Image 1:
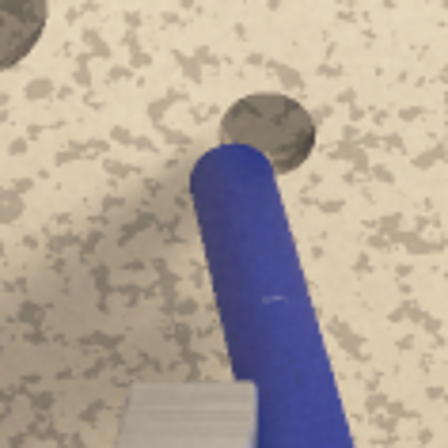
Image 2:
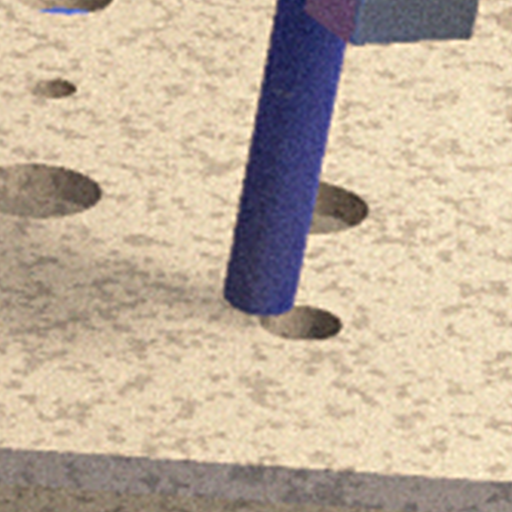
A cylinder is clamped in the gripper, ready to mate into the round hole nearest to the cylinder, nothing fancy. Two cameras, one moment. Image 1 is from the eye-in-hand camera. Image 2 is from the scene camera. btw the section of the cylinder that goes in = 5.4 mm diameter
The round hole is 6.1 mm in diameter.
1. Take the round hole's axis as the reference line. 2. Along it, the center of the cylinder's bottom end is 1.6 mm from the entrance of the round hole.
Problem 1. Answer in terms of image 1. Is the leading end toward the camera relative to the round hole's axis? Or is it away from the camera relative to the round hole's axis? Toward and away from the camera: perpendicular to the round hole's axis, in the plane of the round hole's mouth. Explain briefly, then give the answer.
Image 1: leading end at (231, 180), round hole at (267, 134)
Image 2: leading end at (258, 295), round hole at (300, 322)
Let g be the gap along the axis, d the offset away from image 1's camera, and s the offset to the right in image 1
s ≈ -2.0 mm
In image 1 it looks 3.0 mm out along the axis: 0.49 g + 0.87 d + 0.01 s = 3.0
In image 2 it looks 1.7 mm out along the axis: 0.9 g - 0.18 d - 0.4 s = 1.7
Solving: g = 1.5 mm, d = 2.6 mm
=> Away
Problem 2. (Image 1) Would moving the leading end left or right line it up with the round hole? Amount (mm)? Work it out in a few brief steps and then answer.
Leading end at (231, 180), round hole at (267, 134)
Gap along the axis ≈ 1.6 mm
Pushed straight in, it lands at (232, 168)
Its miss has a component of 32.3 px left
Scale that way ≈ 15.78 px/mm
Offset = 32.3 / 15.78 = 2.0 mm
=> Right, 2.0 mm
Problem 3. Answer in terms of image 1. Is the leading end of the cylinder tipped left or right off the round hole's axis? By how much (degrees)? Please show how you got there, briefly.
Leading end at (231, 180)
20 mm back along its center line: (277, 352)
If it were straight, that would be at (219, 361)
The difference has a component of 57.3 px right
At about 17.78 px/mm, that's 57.3 / 17.78 = 3.2 mm
Its rear end leans asin(3.2 / 20) = 9° that way, so its leading end points left
=> Left, 9°
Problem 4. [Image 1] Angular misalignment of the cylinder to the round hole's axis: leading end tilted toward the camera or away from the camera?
Away
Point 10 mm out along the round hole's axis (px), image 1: (263, 217)
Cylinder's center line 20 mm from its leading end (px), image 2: (304, 61)
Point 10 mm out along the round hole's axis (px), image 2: (311, 198)
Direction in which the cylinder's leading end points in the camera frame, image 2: [-0.07, 0.79, 0.61]
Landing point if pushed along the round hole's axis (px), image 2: (257, 314)
